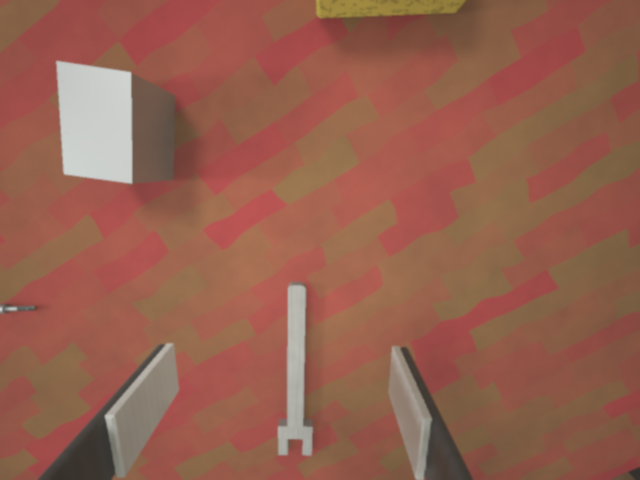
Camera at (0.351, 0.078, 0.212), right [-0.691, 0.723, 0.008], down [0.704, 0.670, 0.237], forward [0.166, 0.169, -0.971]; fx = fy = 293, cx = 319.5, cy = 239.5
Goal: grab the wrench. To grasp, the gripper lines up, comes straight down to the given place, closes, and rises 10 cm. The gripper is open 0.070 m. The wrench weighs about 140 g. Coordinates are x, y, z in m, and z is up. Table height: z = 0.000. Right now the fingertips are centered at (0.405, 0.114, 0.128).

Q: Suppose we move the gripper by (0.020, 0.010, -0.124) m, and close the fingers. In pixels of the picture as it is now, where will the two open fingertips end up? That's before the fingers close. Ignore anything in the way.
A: (247, 282) and (340, 284)

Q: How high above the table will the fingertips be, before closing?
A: 0.004 m

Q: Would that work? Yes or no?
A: Yes
